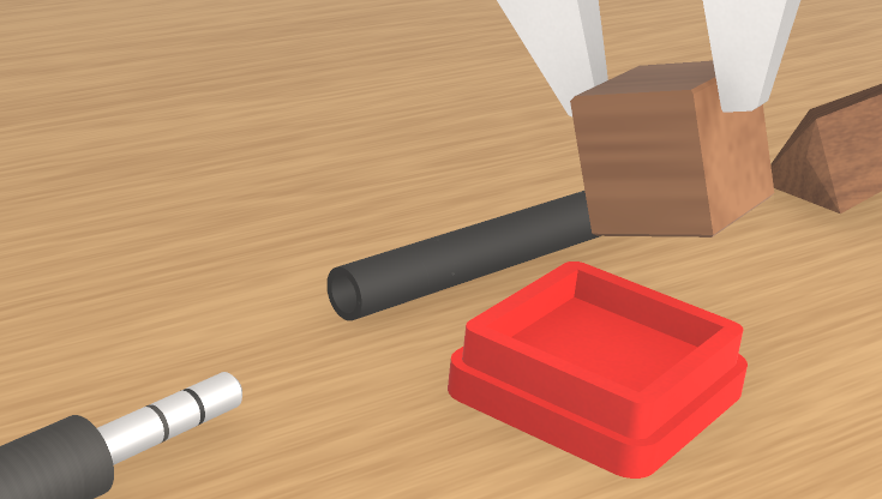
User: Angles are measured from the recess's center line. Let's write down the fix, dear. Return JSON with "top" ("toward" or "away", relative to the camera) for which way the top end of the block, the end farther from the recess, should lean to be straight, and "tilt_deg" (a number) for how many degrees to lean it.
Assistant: {"top": "toward", "tilt_deg": 8}
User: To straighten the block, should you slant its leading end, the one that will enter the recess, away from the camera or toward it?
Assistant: away
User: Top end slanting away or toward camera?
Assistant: away
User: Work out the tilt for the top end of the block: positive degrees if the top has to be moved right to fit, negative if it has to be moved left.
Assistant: +18°
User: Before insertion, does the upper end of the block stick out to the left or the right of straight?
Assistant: left
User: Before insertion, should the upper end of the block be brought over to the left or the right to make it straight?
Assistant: right
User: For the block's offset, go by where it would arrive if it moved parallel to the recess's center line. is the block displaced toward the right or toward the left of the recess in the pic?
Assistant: toward the right
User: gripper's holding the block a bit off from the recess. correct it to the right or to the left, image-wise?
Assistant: to the left
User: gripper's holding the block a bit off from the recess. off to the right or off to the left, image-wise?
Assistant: to the right
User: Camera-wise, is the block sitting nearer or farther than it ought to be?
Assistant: farther
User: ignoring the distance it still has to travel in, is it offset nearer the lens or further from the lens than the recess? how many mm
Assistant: further from the lens, 22.5 mm
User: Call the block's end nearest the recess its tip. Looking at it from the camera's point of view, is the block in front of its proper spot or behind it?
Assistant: behind
